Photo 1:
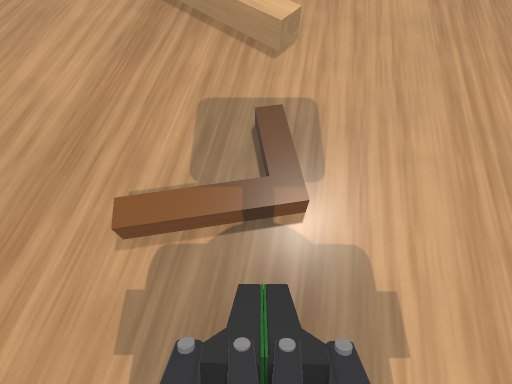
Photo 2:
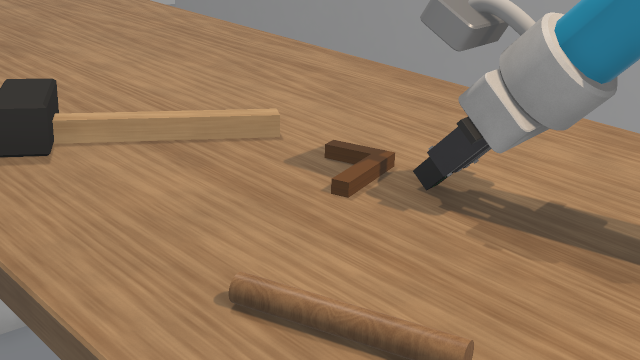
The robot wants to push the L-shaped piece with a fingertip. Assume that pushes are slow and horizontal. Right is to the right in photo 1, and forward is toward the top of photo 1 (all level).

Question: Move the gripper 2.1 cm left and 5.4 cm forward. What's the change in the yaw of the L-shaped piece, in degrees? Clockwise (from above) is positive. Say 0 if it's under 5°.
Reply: 11

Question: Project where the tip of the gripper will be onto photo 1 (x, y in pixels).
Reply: (218, 189)
